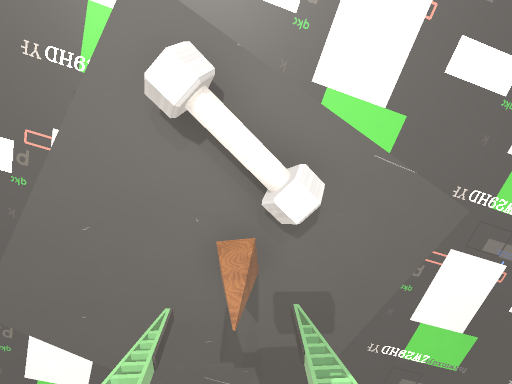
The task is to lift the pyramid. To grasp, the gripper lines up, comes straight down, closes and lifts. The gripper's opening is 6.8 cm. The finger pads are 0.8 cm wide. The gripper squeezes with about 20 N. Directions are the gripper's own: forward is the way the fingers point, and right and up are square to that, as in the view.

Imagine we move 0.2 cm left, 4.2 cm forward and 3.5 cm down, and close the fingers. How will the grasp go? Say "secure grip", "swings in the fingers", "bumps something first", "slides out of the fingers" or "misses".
secure grip

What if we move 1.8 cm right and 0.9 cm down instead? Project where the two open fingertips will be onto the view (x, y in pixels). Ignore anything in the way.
[205, 325] and [319, 321]

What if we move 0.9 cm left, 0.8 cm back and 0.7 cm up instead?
[151, 315] and [276, 310]
